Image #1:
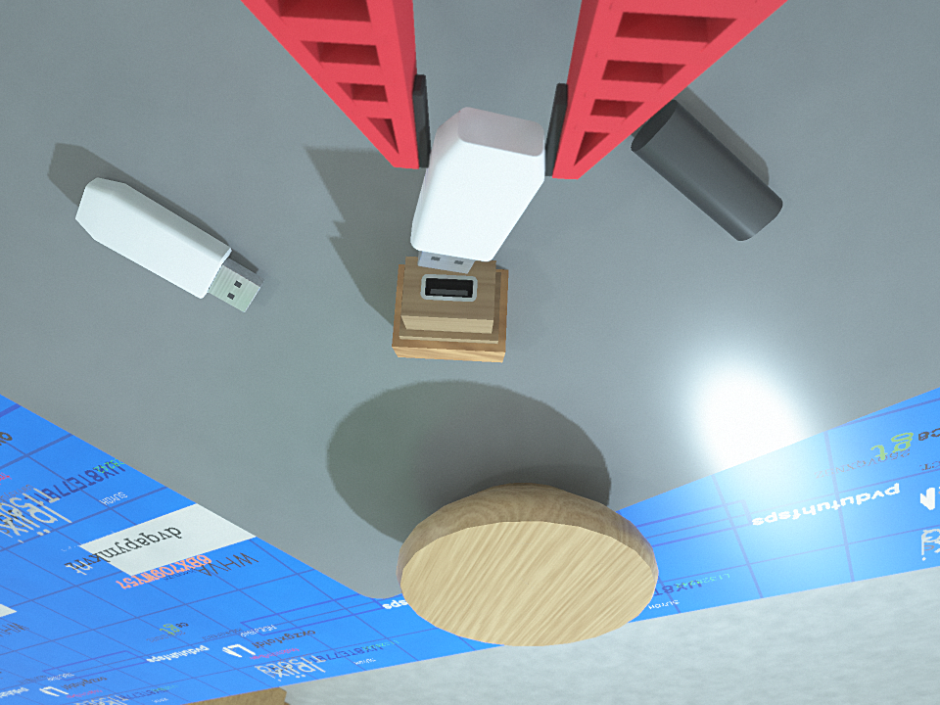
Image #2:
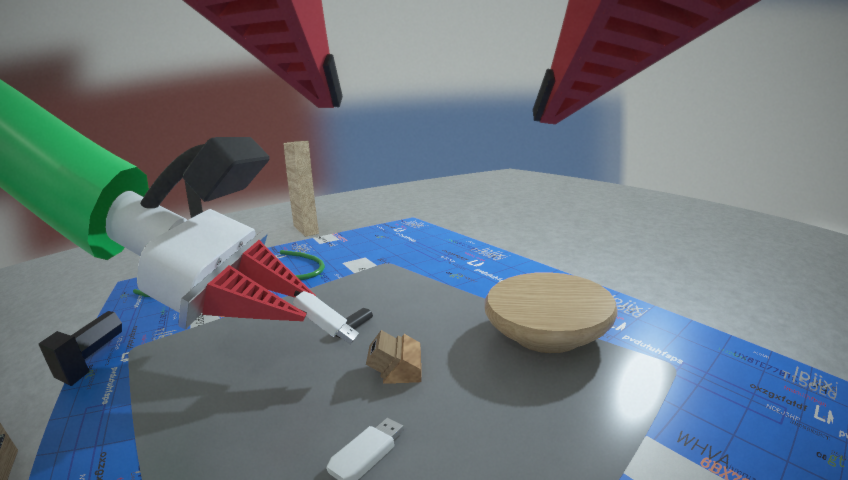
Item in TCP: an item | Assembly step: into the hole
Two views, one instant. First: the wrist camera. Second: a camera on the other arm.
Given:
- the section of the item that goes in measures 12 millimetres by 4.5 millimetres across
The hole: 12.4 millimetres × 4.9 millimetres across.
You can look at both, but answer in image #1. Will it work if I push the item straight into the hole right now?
Not yet. Swing the item's tail end 13° to the left, pivoting on its tip. Shift the item 0.7 mm to the right and 1.6 mm toward the viewer. Then guide it straight in.
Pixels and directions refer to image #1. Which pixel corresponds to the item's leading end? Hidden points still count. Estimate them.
[443, 261]
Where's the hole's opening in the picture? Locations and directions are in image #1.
[449, 287]
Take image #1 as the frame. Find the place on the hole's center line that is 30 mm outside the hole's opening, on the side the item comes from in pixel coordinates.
[444, 237]
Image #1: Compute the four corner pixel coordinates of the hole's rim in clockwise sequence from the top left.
[425, 277], [473, 280], [472, 297], [424, 295]
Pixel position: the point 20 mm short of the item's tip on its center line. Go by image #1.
[461, 221]
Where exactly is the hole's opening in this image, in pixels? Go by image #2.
[373, 346]
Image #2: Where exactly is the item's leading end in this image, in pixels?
[354, 338]
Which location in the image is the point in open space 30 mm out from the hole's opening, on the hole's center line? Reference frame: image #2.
[335, 324]
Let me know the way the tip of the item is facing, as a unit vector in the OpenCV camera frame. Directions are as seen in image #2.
[0.82, 0.57, -0.04]
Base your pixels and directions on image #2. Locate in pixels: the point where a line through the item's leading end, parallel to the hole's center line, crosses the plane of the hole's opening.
[372, 348]
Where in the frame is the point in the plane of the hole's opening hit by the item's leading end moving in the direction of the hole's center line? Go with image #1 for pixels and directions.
[445, 282]
